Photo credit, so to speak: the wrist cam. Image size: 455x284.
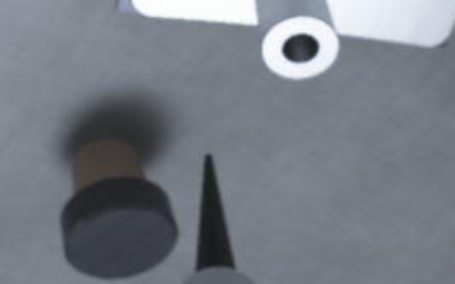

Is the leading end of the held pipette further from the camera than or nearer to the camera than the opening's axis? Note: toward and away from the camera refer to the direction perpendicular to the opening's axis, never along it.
nearer
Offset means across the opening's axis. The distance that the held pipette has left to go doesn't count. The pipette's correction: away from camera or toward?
Away from the camera.
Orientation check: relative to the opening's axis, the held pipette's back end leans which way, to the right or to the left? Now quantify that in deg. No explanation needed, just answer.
0°
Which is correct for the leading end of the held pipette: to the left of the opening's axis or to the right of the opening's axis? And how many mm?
left, 19.6 mm
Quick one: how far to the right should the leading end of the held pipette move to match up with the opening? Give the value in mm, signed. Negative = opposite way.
+19.6
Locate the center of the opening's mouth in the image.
(300, 48)
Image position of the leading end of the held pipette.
(208, 156)
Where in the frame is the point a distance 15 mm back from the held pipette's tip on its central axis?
(212, 222)
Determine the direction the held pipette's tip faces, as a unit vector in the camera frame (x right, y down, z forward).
[-0.06, -0.82, 0.57]
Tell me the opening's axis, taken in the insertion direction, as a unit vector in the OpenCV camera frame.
[-0.06, -0.83, 0.56]
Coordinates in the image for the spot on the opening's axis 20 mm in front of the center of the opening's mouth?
(314, 111)
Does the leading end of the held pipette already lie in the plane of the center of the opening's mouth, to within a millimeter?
no
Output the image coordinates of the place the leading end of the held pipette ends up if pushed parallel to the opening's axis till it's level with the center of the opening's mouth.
(201, 44)
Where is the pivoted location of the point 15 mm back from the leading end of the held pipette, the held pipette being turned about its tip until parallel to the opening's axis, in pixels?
(212, 223)
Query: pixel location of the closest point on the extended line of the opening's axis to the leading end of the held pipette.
(324, 160)
